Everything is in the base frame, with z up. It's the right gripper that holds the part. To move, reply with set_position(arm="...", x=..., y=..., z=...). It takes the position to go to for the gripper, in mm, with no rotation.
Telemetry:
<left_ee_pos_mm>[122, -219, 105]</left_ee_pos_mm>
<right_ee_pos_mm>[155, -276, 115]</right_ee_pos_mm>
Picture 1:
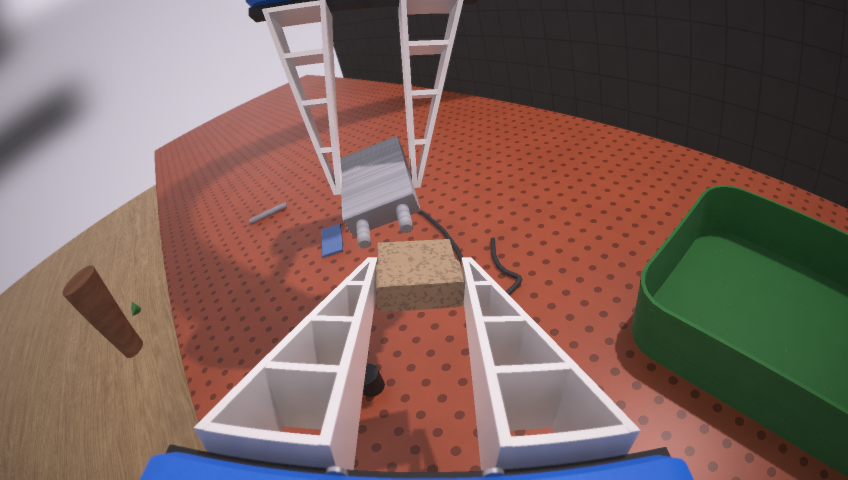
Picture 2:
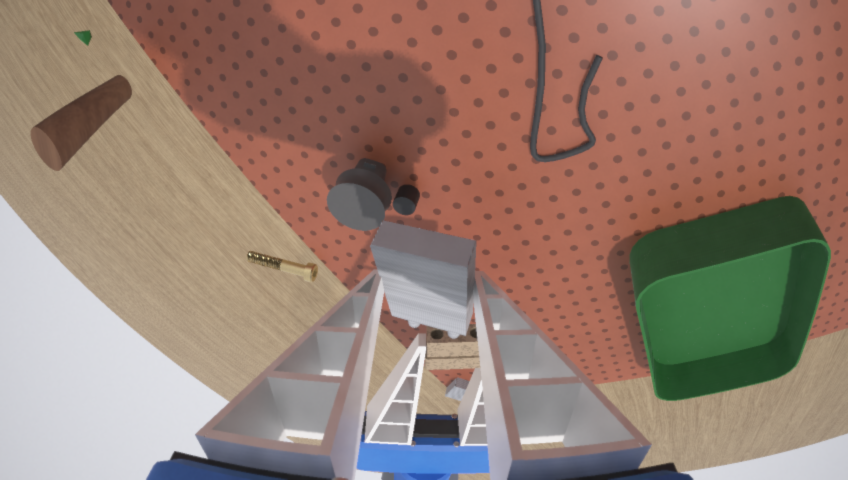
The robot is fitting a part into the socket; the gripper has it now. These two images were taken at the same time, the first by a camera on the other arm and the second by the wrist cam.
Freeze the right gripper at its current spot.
set_position(arm="right", x=155, y=-276, z=115)
